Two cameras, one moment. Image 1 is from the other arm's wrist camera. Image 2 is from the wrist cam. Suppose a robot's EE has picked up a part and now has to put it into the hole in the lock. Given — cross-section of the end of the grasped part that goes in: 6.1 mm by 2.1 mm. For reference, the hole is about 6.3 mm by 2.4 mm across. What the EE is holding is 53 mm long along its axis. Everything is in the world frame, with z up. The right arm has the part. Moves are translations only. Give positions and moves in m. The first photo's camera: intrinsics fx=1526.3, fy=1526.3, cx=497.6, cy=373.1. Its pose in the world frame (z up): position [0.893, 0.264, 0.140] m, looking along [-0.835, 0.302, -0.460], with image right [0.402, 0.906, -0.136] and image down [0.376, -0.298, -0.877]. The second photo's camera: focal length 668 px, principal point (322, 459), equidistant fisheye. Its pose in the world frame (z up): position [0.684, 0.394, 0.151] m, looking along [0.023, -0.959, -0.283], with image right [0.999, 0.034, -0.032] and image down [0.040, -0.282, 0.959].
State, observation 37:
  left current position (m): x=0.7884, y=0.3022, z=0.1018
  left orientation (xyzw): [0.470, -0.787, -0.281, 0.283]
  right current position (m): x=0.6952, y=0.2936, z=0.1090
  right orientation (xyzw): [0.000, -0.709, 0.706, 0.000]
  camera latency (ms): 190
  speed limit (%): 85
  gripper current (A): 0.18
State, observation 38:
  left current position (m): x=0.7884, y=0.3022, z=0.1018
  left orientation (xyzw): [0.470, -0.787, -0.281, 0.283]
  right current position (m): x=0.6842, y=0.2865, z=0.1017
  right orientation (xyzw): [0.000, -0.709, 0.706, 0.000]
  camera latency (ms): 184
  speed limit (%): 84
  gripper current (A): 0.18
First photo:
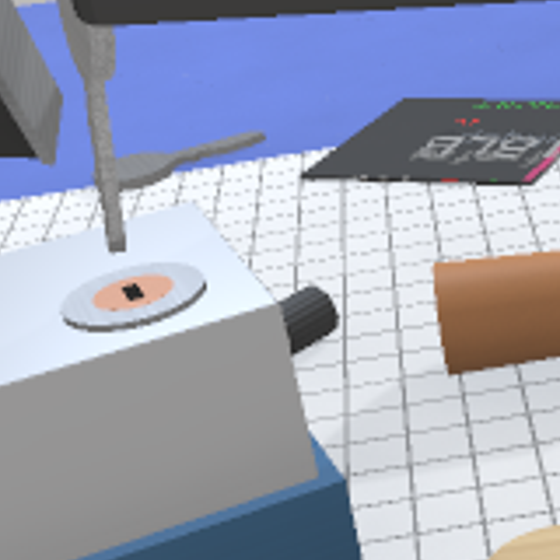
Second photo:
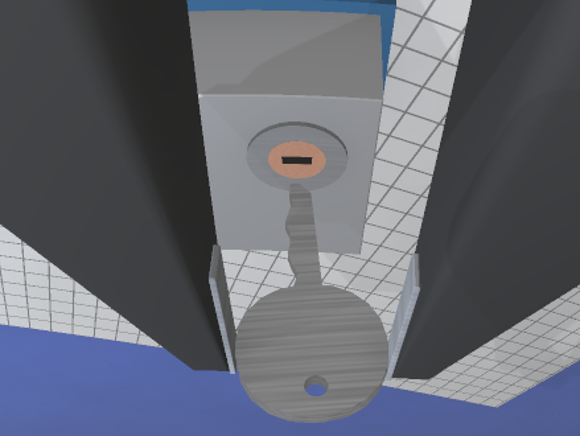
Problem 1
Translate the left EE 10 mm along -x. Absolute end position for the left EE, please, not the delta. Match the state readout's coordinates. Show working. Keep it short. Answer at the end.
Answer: Now at x=0.7884, y=0.3022, z=0.1018
Move by x=-0.0100, y=0.0000, z=0.0000
x: 0.7884 - 0.0100 = 0.7784
y: 0.3022 + 0.0000 = 0.3022
z: 0.1018 + 0.0000 = 0.1018
So: x=0.7784, y=0.3022, z=0.1018
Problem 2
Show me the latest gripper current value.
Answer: 0.18 A
